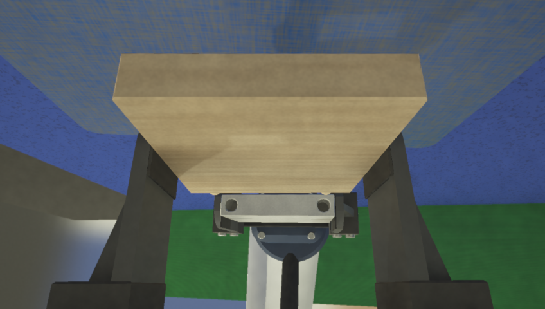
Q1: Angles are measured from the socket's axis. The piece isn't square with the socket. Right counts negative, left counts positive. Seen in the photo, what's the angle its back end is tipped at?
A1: -6.4°
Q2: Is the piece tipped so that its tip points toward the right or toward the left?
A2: Its tip points toward the left.
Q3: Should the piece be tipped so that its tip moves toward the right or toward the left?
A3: Its tip should move toward the right.
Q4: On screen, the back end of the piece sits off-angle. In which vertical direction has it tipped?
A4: Up
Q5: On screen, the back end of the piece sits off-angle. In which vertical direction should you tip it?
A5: Down
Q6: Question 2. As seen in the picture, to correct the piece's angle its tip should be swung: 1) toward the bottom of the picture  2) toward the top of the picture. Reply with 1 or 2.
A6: 2
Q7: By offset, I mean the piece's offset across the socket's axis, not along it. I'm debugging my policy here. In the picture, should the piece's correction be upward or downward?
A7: Downward
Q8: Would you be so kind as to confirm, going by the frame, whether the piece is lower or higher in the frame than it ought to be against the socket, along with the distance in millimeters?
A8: Higher, 3.1 mm
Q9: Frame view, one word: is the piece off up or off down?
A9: up
